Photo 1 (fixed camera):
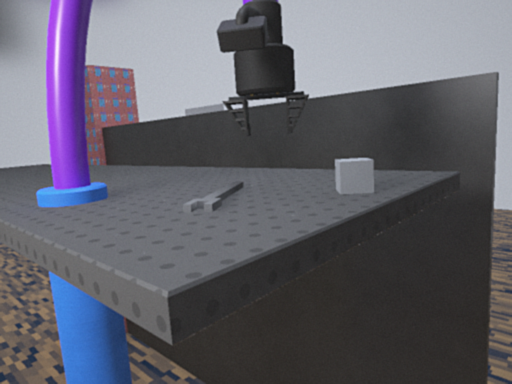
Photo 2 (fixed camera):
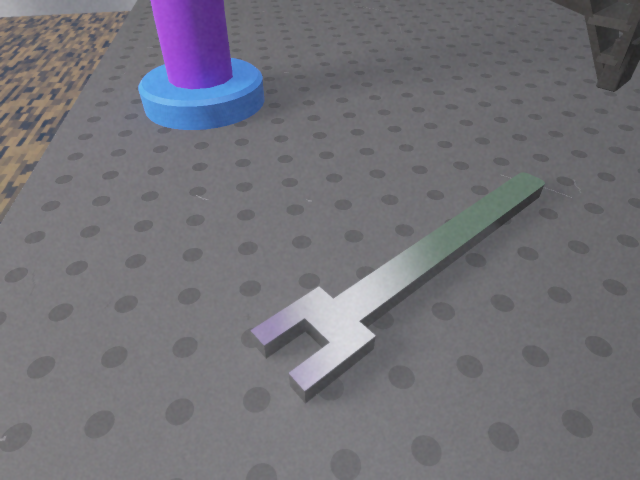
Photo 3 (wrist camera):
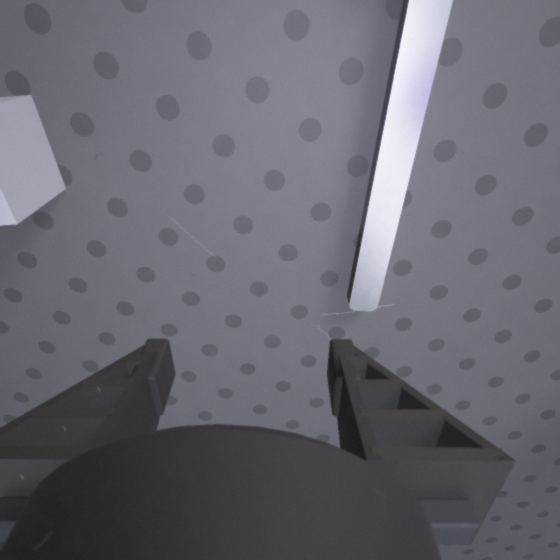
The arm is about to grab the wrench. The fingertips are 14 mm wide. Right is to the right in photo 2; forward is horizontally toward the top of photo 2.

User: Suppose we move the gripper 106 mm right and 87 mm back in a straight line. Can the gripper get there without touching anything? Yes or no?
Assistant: Yes
